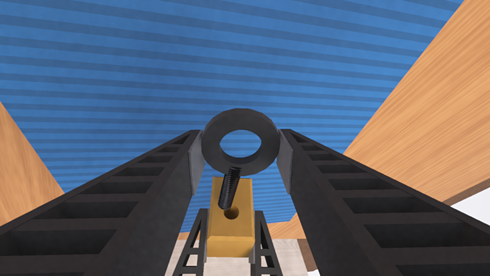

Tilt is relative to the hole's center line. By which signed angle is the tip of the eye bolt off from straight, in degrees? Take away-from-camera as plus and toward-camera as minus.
-11°
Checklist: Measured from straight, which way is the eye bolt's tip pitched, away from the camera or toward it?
The tip is pitched 11° toward the camera.
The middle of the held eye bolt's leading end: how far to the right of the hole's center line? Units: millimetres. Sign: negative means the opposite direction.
-4.3
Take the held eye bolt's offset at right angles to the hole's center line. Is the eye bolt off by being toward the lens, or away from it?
Away from the lens, 2.4 mm.
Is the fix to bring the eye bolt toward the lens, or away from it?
Toward the lens, 2.4 mm.
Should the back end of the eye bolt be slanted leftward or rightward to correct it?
It should be slanted leftward.
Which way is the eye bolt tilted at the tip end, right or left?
Left
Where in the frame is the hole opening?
(231, 212)
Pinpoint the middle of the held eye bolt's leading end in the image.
(224, 204)
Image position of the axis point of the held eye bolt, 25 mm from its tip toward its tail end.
(233, 171)
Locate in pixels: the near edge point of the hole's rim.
(230, 219)
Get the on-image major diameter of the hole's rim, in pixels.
16
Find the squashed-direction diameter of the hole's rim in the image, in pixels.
15
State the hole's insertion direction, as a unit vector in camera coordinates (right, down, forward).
[-0.12, 0.69, 0.71]
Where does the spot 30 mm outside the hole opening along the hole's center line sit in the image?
(236, 181)
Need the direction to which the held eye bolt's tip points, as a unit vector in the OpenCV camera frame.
[-0.22, 0.80, 0.56]
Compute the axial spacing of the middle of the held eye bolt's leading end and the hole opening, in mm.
3.0
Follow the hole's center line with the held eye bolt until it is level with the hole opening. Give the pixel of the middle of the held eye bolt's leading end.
(224, 206)
